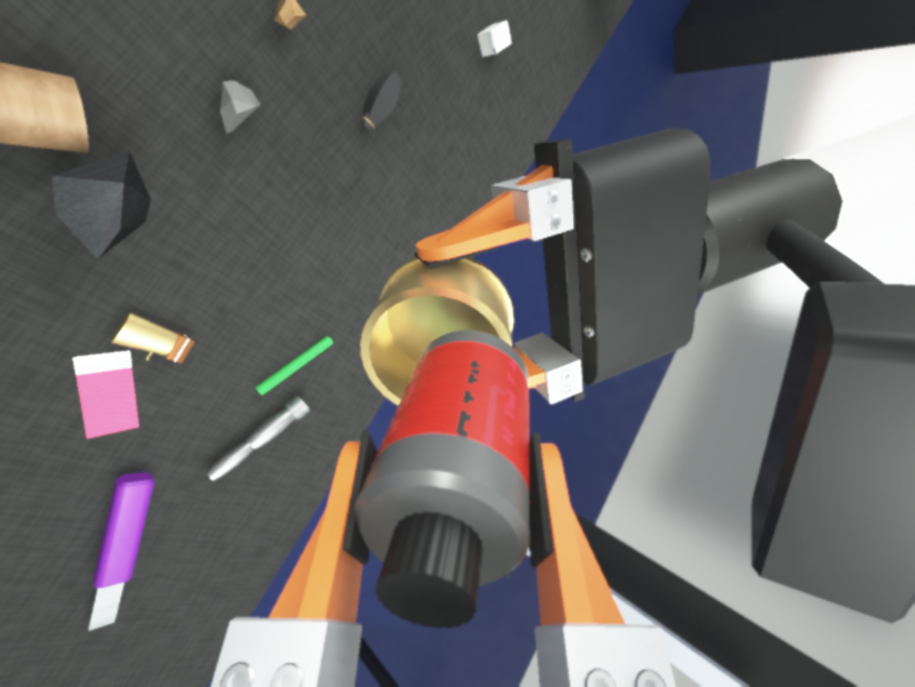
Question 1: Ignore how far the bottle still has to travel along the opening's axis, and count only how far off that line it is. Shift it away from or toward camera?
Toward

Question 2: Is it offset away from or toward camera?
Away

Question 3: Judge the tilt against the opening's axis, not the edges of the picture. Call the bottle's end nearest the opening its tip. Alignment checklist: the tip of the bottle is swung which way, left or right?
right

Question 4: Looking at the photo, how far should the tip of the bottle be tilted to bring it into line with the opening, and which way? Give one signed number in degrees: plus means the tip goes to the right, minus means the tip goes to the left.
-4°

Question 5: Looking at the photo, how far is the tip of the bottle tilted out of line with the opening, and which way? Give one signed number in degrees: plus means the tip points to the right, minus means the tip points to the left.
4°

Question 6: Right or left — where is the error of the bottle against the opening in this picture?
Right

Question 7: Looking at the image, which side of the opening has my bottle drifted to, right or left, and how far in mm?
Right, 13.5 mm

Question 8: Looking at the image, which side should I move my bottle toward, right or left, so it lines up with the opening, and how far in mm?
Left, 13.5 mm
